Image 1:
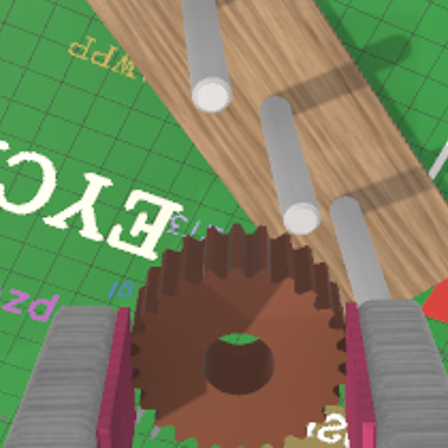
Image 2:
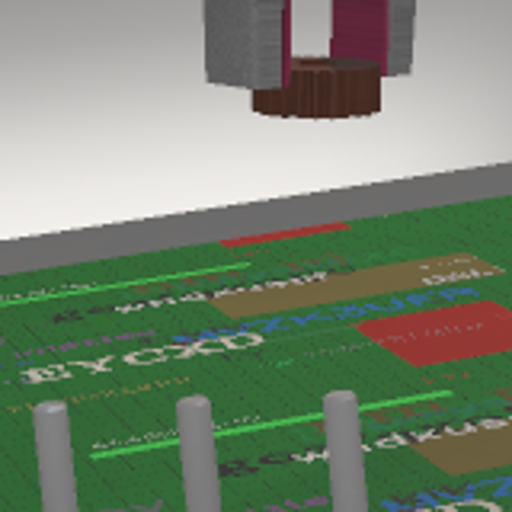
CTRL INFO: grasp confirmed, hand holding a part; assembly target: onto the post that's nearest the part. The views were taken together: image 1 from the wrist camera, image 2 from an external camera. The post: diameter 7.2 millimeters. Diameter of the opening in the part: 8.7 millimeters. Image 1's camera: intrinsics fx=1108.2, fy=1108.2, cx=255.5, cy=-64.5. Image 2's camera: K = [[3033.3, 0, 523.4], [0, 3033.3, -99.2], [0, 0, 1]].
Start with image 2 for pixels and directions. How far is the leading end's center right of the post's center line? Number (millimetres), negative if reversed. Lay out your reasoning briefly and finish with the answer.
Leading end at (315, 110), post at (339, 393)
Gap along the axis ≈ 59.3 mm
Pushed straight on, it lands at (343, 393)
Its miss has a component of 4.4 px right
Scale that way ≈ 4.85 px/mm
Offset = 4.4 / 4.85 = 0.9 mm
Final answer: 0.9

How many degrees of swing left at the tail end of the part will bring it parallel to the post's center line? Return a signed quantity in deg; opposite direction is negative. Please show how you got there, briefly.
Leading end at (315, 110)
10 mm back along its center line: (316, 62)
If it were straight, that would be at (310, 62)
The difference has a component of 5.7 px right
At about 4.89 px/mm, that's 5.7 / 4.89 = 1.2 mm
Its tail end leans asin(1.2 / 10) = 7° that way, so its leading end points left
Final answer: 7

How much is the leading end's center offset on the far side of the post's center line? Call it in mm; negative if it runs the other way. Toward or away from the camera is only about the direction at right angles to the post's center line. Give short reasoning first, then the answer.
Image 2: leading end at (315, 110), post at (339, 393)
Image 1: leading end at (239, 315), post at (212, 97)
Let g be the gap along the axis, d the offset away from image 2's camera, and s the offset to the right in image 2
s ≈ 0.9 mm
In image 2 it looks 57.6 mm out along the axis: 0.97 g + 0.24 d = 57.6
In image 1 it looks -0.7 mm across the axis (right is positive): -0.75 d - 0.67 s = -0.7
Solving: g = 59.3 mm, d = 0.1 mm
Final answer: 0.1
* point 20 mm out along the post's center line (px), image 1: (221, 156)
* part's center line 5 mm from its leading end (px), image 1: (238, 340)
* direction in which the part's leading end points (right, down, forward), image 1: [-0.01, -0.28, 0.96]
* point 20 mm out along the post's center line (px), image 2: (329, 298)
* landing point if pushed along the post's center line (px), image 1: (208, 94)

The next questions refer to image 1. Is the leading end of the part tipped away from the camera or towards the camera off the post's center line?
away
